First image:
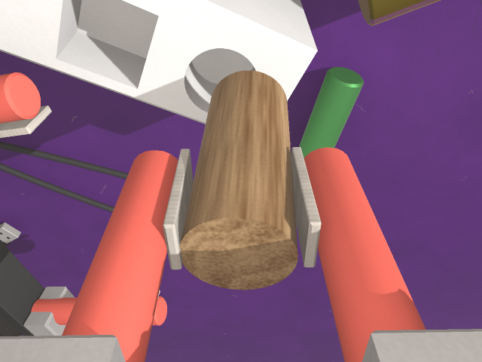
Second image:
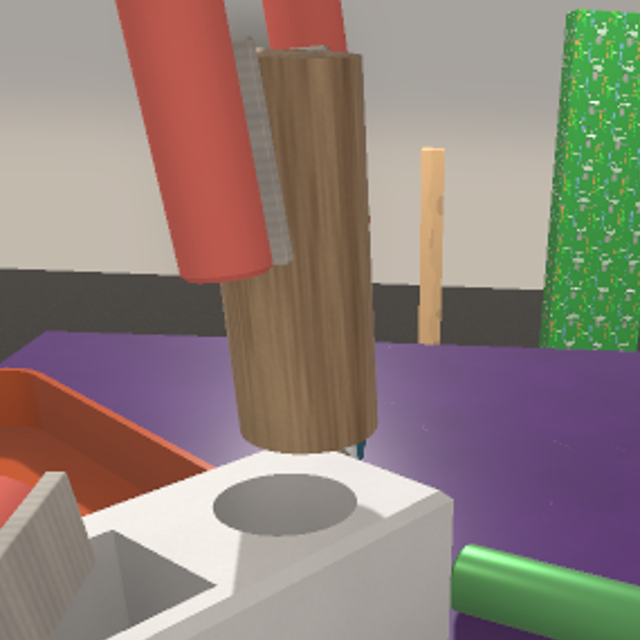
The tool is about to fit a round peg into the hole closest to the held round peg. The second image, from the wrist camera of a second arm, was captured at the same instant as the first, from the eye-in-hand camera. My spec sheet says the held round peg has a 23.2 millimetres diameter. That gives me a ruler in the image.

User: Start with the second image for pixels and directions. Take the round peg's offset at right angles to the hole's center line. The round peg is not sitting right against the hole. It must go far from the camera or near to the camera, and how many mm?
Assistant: Near to the camera, by 7 mm.
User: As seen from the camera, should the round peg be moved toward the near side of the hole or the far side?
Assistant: near
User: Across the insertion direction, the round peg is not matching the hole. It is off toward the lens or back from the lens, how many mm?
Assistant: Back from the lens, 7 mm.
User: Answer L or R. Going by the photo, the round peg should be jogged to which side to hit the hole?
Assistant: L
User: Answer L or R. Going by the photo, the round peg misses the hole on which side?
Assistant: R
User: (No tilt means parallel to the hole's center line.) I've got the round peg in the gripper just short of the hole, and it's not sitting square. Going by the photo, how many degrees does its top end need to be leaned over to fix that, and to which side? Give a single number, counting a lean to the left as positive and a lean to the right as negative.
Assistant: -2°
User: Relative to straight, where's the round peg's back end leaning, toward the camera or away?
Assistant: It's leaning toward the camera.
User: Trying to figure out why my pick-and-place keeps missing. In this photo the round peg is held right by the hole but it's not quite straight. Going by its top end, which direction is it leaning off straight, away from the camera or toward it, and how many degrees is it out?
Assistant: Toward the camera, 3°
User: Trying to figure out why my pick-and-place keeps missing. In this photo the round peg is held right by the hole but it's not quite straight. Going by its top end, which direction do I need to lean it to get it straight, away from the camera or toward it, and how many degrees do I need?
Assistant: Away from the camera, 3°
